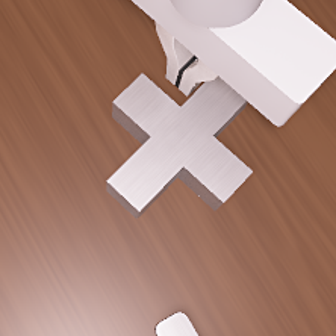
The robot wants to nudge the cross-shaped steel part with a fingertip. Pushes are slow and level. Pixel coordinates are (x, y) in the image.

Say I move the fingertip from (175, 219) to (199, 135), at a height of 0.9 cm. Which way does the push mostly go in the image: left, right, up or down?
up

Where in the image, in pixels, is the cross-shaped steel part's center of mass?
(179, 143)

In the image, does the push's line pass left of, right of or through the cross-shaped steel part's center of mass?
Right of it

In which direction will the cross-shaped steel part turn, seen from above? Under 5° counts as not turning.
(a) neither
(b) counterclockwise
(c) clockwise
b
